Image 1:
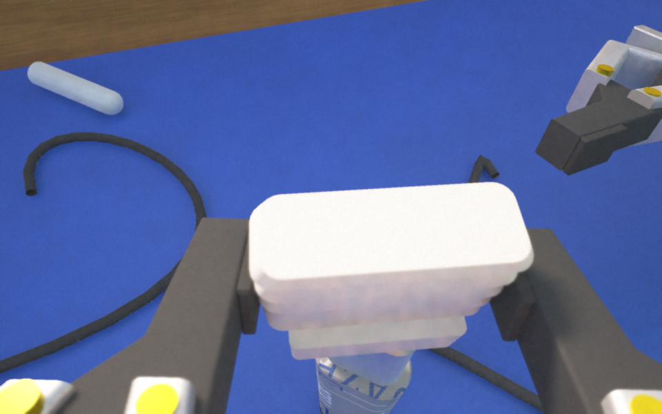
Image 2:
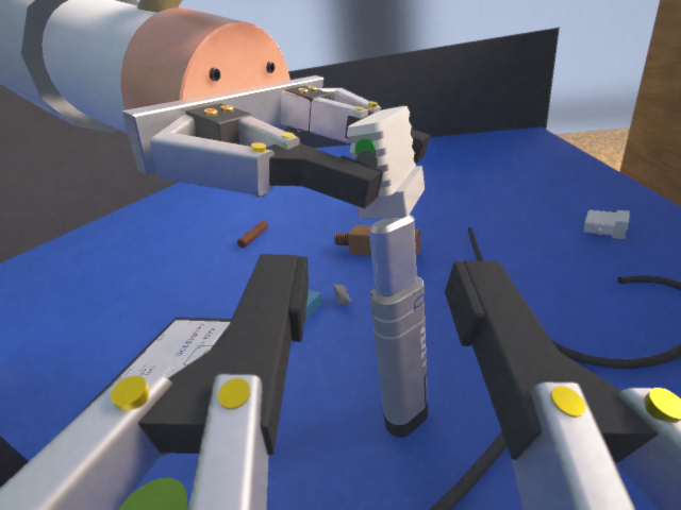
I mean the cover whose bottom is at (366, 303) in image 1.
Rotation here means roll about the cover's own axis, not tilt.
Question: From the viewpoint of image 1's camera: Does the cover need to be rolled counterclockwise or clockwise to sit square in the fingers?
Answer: clockwise
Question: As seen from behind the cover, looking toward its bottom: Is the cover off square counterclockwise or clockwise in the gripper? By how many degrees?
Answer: counterclockwise, 6.2°
